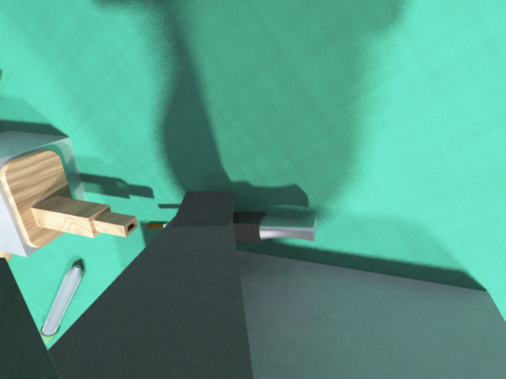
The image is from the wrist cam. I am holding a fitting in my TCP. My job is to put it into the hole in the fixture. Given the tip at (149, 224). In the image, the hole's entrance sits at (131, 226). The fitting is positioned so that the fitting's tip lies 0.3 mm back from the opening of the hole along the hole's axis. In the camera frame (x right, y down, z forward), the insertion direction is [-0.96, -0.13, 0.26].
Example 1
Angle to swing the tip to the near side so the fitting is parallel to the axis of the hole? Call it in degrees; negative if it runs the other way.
+5.8

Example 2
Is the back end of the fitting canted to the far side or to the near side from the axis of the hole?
near side
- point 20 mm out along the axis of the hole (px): (174, 234)

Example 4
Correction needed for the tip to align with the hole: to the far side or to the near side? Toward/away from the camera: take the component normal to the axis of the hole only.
near side

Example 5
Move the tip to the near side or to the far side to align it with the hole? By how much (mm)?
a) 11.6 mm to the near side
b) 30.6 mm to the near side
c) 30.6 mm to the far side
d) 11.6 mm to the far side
a
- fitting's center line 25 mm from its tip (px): (198, 225)
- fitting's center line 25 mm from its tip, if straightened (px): (200, 233)

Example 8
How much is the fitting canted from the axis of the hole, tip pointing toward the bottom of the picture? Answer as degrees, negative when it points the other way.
+7.1
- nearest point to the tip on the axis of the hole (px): (131, 226)

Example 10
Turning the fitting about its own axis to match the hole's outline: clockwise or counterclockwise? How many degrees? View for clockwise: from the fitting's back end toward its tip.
Unclear from this view: probably between 12.0 degrees clockwise and 22.0 degrees counterclockwise. I'd look again from closer, or from another side.
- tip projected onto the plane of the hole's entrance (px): (148, 224)

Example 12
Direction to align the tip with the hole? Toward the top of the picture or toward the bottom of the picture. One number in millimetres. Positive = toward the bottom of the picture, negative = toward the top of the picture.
+2.3

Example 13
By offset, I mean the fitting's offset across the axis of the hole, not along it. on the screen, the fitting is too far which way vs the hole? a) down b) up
b
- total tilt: 9.2 degrees
